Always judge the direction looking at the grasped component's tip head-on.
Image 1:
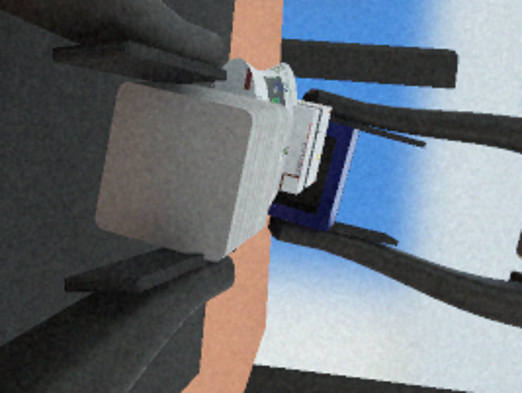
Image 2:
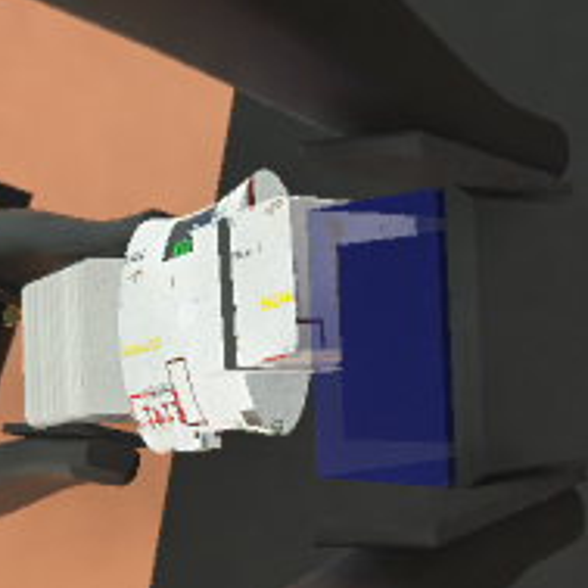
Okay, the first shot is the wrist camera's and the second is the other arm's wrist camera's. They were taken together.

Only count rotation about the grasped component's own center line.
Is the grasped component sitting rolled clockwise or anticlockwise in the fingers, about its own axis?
Anticlockwise
